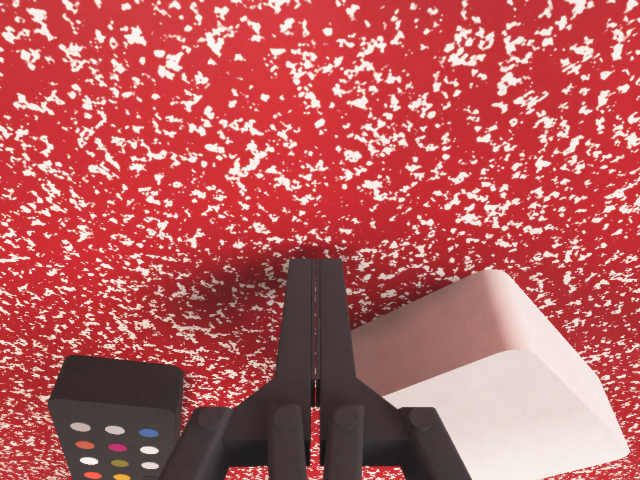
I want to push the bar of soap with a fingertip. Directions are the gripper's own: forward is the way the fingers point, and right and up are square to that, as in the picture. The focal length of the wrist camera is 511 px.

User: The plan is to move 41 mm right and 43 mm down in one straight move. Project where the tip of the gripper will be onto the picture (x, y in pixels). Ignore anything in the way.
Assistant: [437, 359]

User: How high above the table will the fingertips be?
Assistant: 7 mm

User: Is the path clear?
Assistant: No.

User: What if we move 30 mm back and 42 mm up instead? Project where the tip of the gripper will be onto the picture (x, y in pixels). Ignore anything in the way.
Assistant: [315, 250]

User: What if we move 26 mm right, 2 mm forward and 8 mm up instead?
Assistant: [413, 250]
